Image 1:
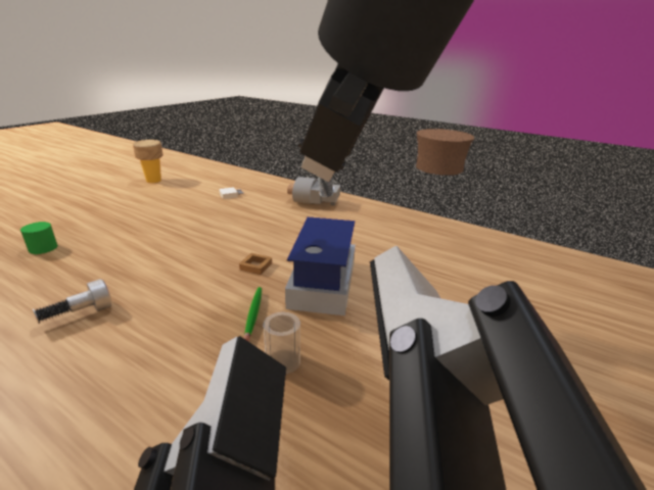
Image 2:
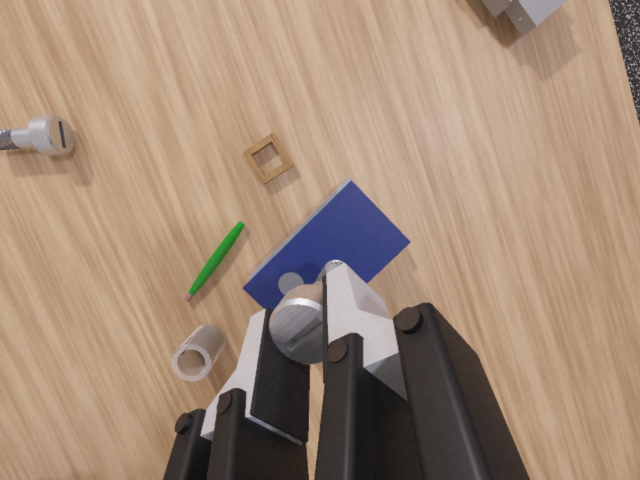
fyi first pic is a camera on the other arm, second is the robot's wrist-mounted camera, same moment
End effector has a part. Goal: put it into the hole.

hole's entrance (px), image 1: (313, 249)
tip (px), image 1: (326, 193)
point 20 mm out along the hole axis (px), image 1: (314, 220)
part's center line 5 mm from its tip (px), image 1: (326, 187)
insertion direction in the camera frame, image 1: [-0.03, 0.88, 0.47]
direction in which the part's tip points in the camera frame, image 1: [0.06, 0.69, 0.72]
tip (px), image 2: (337, 272)
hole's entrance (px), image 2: (290, 285)
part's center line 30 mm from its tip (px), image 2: (313, 316)
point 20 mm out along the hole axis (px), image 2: (286, 298)
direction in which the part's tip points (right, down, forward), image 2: [0.26, -0.31, 0.91]
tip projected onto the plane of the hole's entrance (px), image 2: (334, 257)
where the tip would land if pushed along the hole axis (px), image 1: (325, 234)

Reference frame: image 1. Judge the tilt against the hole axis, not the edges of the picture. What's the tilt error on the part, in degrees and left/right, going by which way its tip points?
4.9° right

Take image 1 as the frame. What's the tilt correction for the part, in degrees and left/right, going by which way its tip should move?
4.9° left

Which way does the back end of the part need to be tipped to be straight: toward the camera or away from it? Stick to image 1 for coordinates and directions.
The back end needs to be tipped away from the camera.

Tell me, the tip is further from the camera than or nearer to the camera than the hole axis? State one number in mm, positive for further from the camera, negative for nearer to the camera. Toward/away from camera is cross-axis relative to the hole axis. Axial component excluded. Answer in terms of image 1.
21.2

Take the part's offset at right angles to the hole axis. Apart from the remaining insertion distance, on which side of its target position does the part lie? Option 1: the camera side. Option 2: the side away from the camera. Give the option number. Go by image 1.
2

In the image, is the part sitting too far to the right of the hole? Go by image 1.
Yes

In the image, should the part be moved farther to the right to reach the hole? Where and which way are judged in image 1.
No

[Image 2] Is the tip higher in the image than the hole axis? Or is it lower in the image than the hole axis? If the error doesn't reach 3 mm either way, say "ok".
higher
